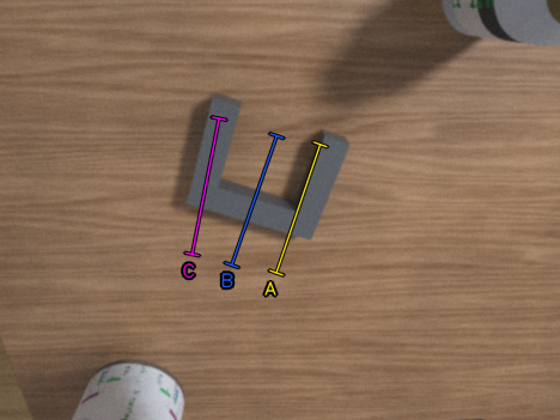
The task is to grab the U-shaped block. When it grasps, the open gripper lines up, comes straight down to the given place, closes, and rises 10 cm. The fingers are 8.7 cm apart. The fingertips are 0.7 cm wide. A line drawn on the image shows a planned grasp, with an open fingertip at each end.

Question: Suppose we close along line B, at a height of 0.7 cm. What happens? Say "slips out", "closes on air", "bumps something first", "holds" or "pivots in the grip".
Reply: holds
